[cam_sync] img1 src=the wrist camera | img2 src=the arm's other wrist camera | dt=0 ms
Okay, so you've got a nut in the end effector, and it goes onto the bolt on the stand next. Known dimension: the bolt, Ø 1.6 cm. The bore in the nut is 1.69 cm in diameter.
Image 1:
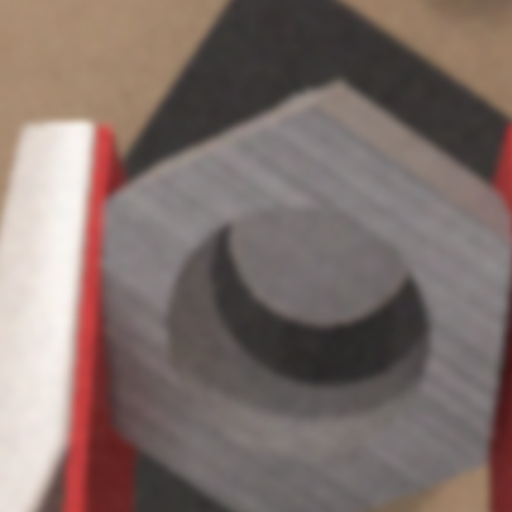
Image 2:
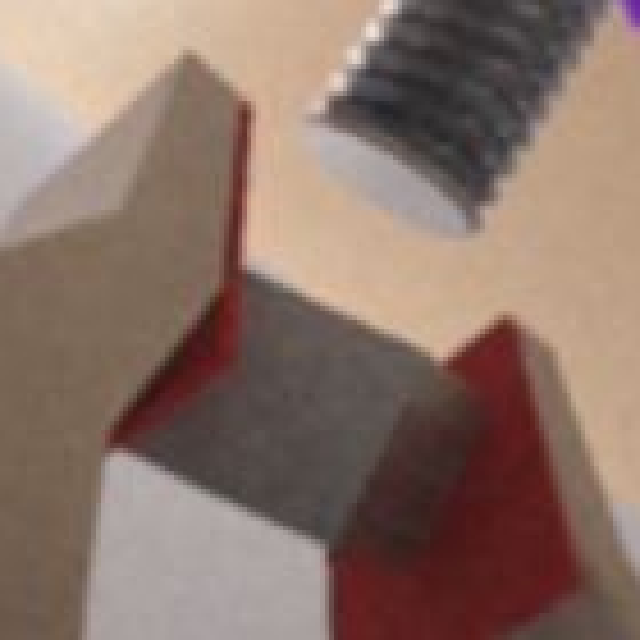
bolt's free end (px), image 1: x=324, y=236
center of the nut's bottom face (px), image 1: x=323, y=279
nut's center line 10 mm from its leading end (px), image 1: x=304, y=319
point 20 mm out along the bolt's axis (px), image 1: x=327, y=292
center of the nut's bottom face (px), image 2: x=302, y=319
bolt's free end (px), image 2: x=385, y=184
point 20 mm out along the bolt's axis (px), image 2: x=231, y=405
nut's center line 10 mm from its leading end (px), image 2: x=239, y=443
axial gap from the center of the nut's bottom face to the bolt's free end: 12.1 mm
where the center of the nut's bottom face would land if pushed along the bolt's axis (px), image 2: x=393, y=186
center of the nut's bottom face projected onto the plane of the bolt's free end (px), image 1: x=322, y=247
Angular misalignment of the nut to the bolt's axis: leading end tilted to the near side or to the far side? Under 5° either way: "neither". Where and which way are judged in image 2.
neither
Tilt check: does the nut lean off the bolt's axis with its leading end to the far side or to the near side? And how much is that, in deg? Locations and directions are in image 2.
1° to the near side
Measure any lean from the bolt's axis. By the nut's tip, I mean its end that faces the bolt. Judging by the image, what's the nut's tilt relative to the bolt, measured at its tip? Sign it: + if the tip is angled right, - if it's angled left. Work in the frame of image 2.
-8°
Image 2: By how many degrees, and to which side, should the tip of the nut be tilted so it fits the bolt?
8° to the right
